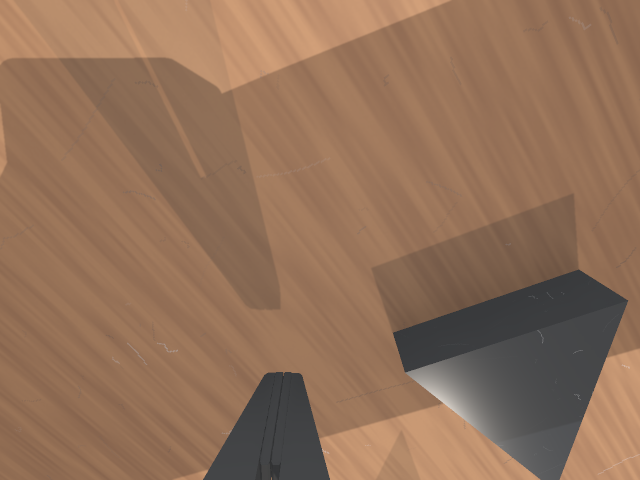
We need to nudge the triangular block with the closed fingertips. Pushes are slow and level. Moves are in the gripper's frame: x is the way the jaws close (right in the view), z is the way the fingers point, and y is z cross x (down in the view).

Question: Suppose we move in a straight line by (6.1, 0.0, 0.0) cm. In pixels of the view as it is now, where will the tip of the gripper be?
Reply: (494, 384)

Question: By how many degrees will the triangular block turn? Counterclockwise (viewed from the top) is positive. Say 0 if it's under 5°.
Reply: -21
